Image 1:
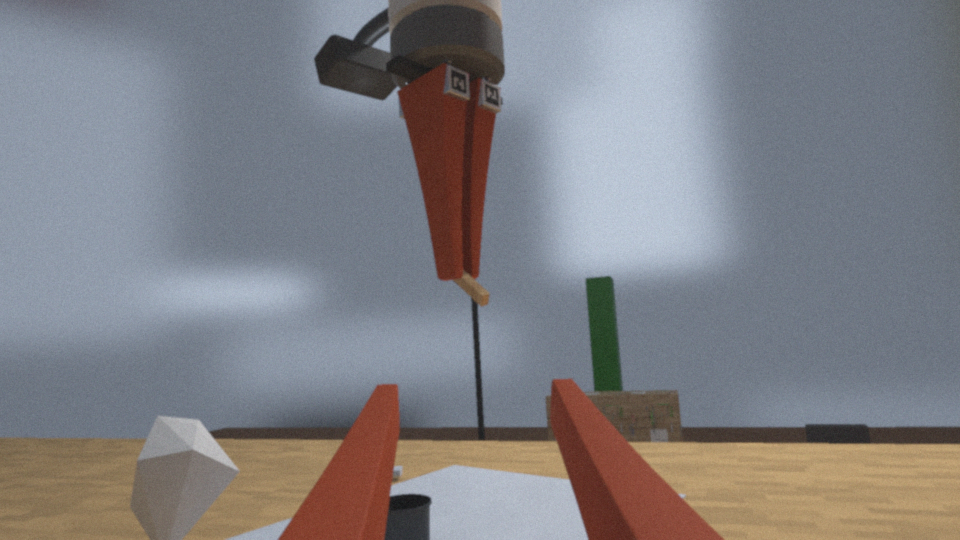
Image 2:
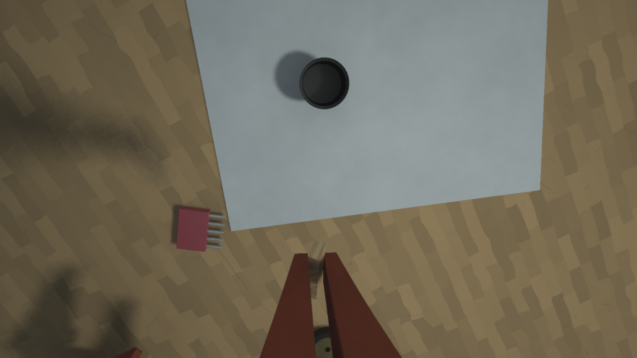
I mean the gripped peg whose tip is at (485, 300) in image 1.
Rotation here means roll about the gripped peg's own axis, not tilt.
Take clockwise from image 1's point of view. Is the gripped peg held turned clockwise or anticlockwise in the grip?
anticlockwise
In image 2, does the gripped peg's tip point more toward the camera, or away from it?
away
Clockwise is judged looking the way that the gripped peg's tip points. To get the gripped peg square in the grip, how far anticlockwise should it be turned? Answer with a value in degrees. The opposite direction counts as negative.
22
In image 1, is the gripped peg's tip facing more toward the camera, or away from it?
toward
